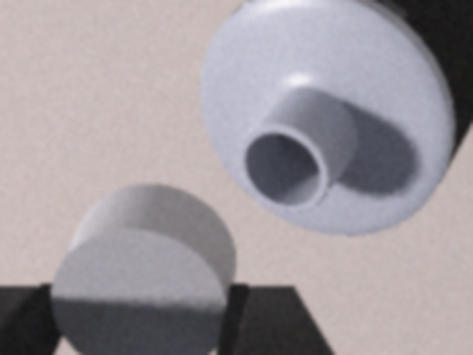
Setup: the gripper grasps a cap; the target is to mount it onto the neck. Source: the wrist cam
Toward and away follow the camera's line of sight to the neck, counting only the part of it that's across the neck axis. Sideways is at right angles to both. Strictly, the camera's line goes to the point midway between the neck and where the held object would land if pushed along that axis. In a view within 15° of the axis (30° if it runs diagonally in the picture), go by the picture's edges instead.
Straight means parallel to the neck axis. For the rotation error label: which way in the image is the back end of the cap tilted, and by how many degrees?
Right, 10.8°
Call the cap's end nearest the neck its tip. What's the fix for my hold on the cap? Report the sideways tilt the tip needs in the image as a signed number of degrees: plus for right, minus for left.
10.8°
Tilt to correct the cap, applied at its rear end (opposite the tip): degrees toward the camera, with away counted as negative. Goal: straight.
-17.9°
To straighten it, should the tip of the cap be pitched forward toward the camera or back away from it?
The tip should be pitched forward toward the camera.
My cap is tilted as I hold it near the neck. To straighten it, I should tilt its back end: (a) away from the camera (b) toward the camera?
a
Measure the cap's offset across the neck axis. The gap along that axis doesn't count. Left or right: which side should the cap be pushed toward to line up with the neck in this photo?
right
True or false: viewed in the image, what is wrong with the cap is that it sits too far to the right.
False
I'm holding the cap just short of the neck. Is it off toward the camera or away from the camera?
It's off toward the camera.
